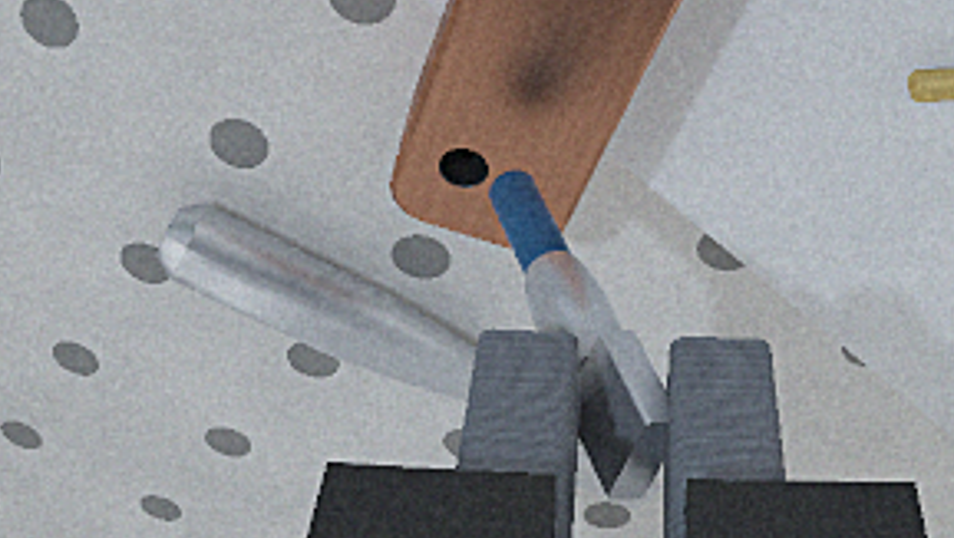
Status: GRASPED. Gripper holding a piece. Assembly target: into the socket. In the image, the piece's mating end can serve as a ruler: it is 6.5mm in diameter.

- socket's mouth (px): (463, 168)
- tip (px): (511, 188)
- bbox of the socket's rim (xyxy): [439, 149, 487, 186]
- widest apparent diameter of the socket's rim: 48 px
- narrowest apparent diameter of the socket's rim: 37 px
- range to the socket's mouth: 17.3 cm
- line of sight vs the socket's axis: 40 degrees
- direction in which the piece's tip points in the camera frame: [-0.38, -0.62, 0.69]
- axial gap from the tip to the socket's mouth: 10 mm
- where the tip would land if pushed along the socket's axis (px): (518, 140)
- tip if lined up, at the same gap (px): (454, 216)

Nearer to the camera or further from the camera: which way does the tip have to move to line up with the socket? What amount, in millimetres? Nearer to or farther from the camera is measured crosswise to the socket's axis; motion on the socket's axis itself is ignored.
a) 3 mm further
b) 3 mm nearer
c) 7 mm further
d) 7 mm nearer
c

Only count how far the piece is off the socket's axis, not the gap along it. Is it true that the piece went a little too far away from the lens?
No

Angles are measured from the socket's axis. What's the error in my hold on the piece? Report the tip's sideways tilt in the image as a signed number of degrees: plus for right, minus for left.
-22°

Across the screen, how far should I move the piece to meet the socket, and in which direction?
7 mm to the left

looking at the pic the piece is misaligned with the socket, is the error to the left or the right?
to the right
